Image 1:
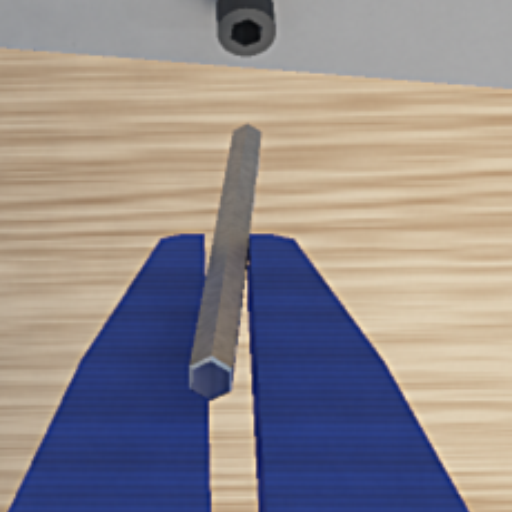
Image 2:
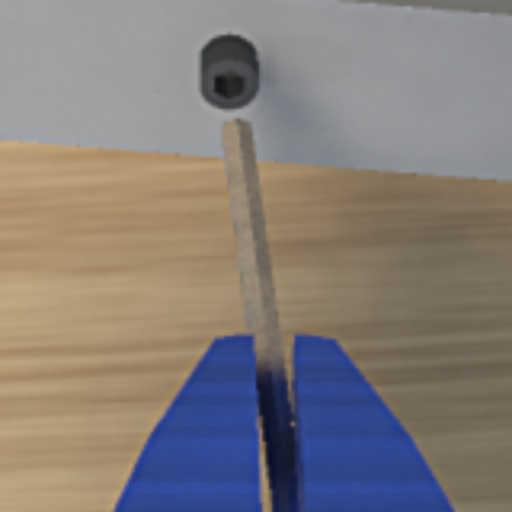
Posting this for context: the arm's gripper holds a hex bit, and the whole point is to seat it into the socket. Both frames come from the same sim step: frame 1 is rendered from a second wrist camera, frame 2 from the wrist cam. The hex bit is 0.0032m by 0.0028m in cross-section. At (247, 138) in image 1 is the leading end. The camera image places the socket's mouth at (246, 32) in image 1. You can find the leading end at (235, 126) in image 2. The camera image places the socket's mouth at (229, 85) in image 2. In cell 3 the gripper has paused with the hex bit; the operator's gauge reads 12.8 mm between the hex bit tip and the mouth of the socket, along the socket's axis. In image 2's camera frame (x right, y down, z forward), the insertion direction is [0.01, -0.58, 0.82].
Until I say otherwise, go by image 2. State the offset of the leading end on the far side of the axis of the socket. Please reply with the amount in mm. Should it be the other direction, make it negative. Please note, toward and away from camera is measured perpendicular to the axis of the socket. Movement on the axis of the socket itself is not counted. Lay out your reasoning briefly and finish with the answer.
Image 2: leading end at (235, 126), socket at (229, 85)
Image 1: leading end at (247, 138), socket at (246, 32)
Let g be the gap along the axis, d the offset away from image 2's camera, and s the offset to the right in image 2
s ≈ 0.5 mm
In image 2 it looks 4.0 mm out along the axis: 0.55 g + 0.84 d = 4.0
In image 1 it looks 10.3 mm out along the axis: 0.58 g - 0.82 d - 0.03 s = 10.3
Solving: g = 12.7 mm, d = -3.6 mm
So: -3.6
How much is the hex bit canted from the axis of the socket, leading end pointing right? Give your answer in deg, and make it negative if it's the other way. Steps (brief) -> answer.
Leading end at (235, 126)
30 mm back along its center line: (273, 403)
If it were straight, that would be at (242, 327)
The difference has a component of 28.7 px right
At about 11.65 px/mm, that's 28.7 / 11.65 = 2.5 mm
Its back end leans asin(2.5 / 30) = 5° that way, so its leading end points left
So: -5
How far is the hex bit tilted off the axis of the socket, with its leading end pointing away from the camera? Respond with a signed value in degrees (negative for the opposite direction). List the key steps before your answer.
Leading end at (235, 126)
30 mm back along its center line: (273, 403)
If it were straight, that would be at (242, 327)
The difference has a component of 92.4 px away from the camera
At about 8.86 px/mm, that's 92.4 / 8.86 = 10.4 mm
Its back end leans asin(10.4 / 30) = 20° that way, so its leading end points toward the camera
So: -20
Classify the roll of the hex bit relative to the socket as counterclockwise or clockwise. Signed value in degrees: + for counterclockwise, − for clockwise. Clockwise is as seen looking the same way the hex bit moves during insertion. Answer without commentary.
+5
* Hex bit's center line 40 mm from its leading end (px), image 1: (219, 323)
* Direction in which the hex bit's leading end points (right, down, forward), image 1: [0.10, -0.22, 0.97]
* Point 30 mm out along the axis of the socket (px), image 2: (235, 266)
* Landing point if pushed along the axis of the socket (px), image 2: (233, 55)
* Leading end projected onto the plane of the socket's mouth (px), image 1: (242, 60)
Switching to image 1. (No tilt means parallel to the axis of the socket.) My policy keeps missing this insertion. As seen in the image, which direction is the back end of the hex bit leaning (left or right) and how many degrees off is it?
Left, 4 degrees
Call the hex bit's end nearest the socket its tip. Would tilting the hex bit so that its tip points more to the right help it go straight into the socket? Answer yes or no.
no
